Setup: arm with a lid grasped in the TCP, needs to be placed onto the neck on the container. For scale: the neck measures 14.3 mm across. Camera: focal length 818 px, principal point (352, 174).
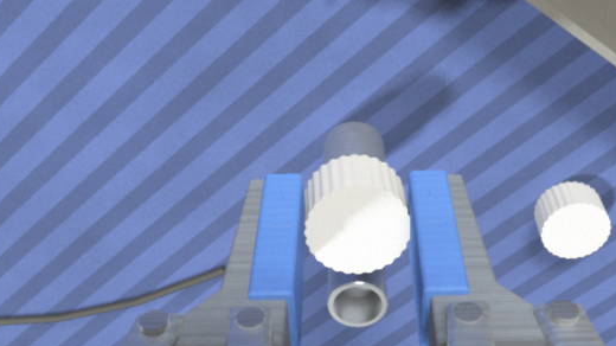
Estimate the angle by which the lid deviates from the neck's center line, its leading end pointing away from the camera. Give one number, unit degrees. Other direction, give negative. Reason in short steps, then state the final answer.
If it were straight, the lid would be seen about 35° from end-on
It's seen about 32° from end-on
Its back end leans 35 - 32 = 3° towards the camera, so its leading end points away from the camera
Answer: +3
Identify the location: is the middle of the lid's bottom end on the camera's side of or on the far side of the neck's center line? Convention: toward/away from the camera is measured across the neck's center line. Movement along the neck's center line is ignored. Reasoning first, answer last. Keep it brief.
Leading end at (354, 198), neck at (357, 305)
Gap along the axis ≈ 1.9 mm
Pushed straight on, it lands at (354, 193)
Its miss has a component of 111.7 px towards the camera
Scale that way ≈ 3.47 px/mm
Offset = 111.7 / 3.47 = 32.2 mm
Answer: camera's side
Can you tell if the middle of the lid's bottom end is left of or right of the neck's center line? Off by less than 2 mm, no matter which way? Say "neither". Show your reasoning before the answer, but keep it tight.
Leading end at (354, 198), neck at (357, 305)
Gap along the axis ≈ 1.9 mm
Pushed straight on, it lands at (354, 193)
Its miss has a component of 1.0 px left
Scale that way ≈ 4.42 px/mm
Offset = 1.0 / 4.42 = 0.2 mm
Answer: neither
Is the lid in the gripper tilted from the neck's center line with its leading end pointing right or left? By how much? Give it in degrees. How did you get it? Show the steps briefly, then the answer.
Leading end at (354, 198)
10 mm back along its center line: (357, 224)
If it were straight, that would be at (354, 227)
The difference has a component of 2.7 px right
At about 4.92 px/mm, that's 2.7 / 4.92 = 0.5 mm
Its back end leans asin(0.5 / 10) = 3° that way, so its leading end points left
Answer: left, 3 degrees
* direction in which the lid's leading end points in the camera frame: [-0.06, -0.50, 0.86]
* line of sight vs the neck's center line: 42 degrees
